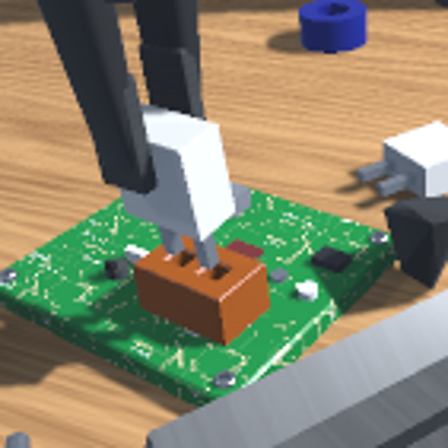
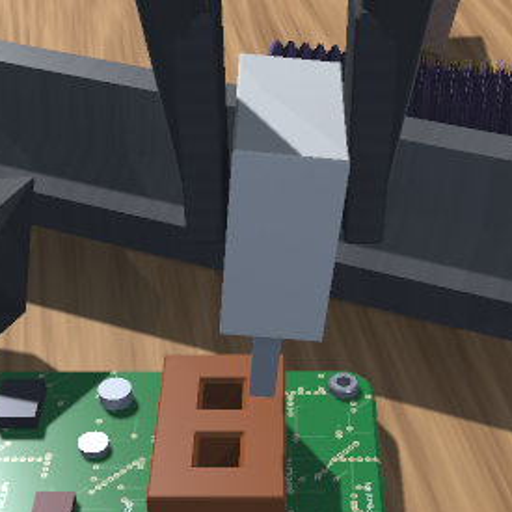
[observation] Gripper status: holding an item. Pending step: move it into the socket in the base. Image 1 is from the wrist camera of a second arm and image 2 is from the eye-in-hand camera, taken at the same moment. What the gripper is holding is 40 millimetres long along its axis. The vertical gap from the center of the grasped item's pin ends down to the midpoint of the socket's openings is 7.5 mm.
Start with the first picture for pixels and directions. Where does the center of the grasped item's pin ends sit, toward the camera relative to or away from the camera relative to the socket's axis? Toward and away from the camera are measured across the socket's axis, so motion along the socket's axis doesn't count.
Toward
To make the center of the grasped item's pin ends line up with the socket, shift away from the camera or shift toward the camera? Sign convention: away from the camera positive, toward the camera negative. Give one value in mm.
7.6
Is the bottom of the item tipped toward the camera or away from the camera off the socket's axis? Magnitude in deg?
Away, 4°
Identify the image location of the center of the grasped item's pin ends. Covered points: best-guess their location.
[191, 256]
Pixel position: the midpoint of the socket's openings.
[198, 263]
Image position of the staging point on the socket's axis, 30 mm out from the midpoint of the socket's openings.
[183, 165]
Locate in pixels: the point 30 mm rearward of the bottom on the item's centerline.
[167, 159]
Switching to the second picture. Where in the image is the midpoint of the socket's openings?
[220, 420]
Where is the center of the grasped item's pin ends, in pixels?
[262, 360]
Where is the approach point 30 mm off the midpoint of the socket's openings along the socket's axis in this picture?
[210, 246]
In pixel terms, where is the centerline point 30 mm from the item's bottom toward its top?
[283, 175]
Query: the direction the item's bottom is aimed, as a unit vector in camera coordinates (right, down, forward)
[-0.10, 0.71, 0.70]
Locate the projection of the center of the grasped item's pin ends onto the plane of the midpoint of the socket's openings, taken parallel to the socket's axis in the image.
[263, 399]
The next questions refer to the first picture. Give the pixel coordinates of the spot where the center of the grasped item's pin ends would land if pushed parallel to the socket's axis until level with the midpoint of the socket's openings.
[195, 280]
